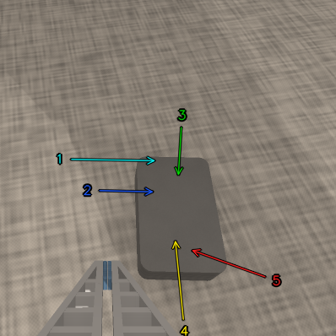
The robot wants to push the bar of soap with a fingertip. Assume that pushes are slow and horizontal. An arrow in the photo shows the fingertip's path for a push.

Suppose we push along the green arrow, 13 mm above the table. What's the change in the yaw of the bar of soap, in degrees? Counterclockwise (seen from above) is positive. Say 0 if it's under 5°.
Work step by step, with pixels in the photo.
The push goes from [181, 127] to [178, 174].
In the photo, it goes mostly down.
The center of mass is at [174, 215].
The push's line passes through the center of mass.
Pushing down, through the center of mass, slides it with almost no turn.
Answer: 0
